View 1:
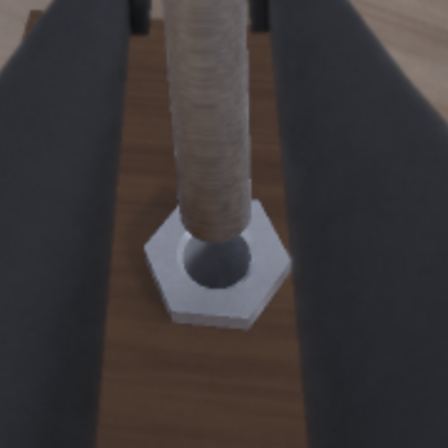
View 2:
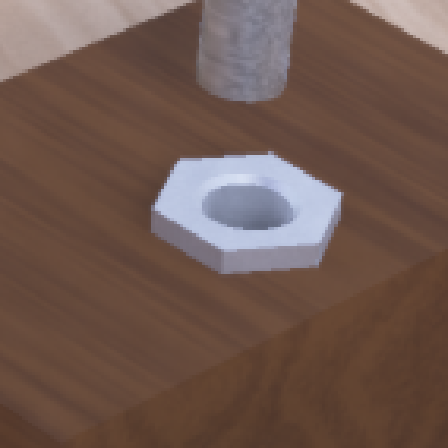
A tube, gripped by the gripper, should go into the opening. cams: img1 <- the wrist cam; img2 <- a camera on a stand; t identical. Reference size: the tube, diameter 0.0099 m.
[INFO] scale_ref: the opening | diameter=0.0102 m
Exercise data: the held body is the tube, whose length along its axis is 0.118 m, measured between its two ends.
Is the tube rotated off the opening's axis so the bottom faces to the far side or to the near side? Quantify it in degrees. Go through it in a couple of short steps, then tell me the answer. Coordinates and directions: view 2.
If it were straight, the tube would be seen about 60° from end-on
It's seen about 64° from end-on
Its upper end leans 64 - 60 = 4° to the far side, so its bottom points to the near side
Answer: 4° to the near side
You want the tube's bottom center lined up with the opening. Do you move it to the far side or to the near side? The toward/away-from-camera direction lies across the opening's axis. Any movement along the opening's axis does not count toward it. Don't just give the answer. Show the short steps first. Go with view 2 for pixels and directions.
View 2: bottom at (240, 80), opening at (248, 201)
View 1: bottom at (215, 211), opening at (216, 253)
Let g be the gap along the axis, d the offset away from view 2's camera, and s the offset to the right in view 2
s ≈ -2.2 mm
In view 2 it looks 12.9 mm out along the axis: 0.85 g + 0.52 d = 12.9
In view 1 it looks 0.1 mm across the axis (right is positive): -0.55 d + 0.83 s = 0.1
Solving: g = 17.3 mm, d = -3.5 mm
Answer: far side
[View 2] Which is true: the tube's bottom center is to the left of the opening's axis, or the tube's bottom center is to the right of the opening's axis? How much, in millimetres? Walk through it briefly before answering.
Bottom at (240, 80), opening at (248, 201)
Gap along the axis ≈ 17.2 mm
Pushed straight in, it lands at (227, 215)
Its miss has a component of 19.5 px left
Scale that way ≈ 9.01 px/mm
Offset = 19.5 / 9.01 = 2.2 mm
Answer: 2.2 mm left
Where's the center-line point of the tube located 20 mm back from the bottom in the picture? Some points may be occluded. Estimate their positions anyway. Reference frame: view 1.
(210, 113)
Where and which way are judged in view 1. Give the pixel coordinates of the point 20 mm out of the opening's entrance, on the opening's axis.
(214, 174)
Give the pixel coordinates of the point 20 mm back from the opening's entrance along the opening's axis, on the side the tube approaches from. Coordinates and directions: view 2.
(263, 45)
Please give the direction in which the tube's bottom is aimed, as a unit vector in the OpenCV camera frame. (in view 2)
[-0.13, 0.84, 0.52]
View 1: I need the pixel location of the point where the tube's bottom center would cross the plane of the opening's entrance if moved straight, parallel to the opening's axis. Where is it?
(218, 278)
